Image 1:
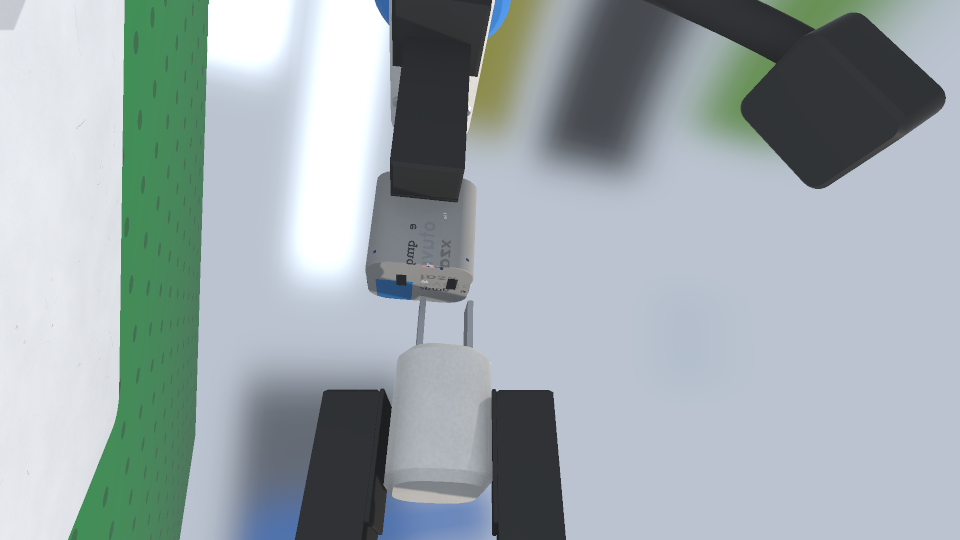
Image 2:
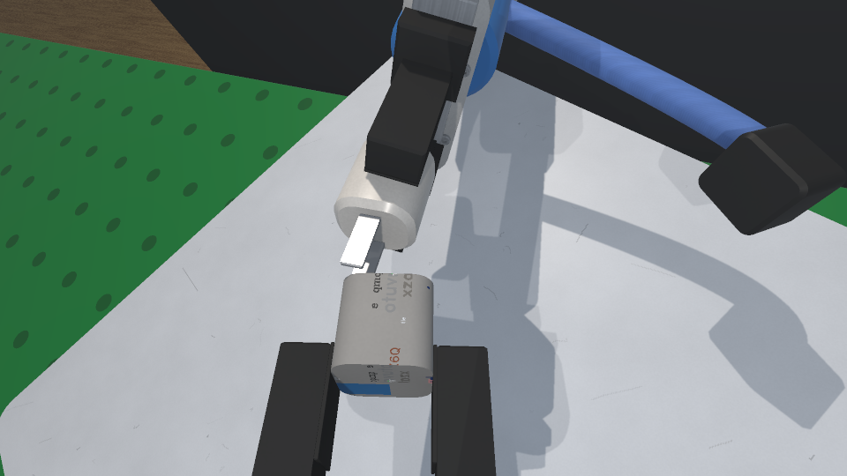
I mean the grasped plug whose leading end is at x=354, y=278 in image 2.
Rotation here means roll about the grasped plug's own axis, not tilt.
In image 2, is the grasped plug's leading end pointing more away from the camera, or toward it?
Toward

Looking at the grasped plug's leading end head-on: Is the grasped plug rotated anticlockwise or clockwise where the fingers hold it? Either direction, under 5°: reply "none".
Anticlockwise

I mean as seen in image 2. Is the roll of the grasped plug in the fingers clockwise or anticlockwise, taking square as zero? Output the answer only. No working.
Anticlockwise

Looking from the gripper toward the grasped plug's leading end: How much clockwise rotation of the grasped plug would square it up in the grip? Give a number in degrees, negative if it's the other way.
-10.7
